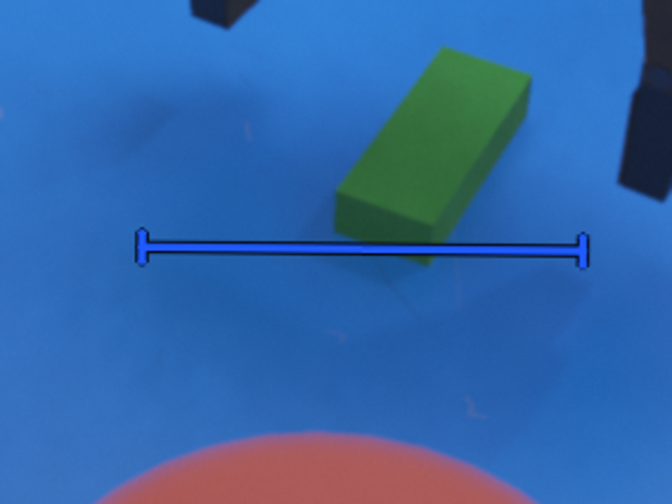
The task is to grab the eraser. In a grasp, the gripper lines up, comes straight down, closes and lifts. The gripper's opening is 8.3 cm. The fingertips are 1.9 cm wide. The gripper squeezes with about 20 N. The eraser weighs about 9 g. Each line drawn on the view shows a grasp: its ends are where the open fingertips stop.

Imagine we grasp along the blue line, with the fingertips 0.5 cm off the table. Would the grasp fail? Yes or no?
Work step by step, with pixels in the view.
Open fingertips: (142, 247) and (582, 251)
Way in: clear.
The fingers overlap it by 0.6 cm from their tips.
They meet a corner or a slope.
That's too steep for friction to hold.
Answer: Yes
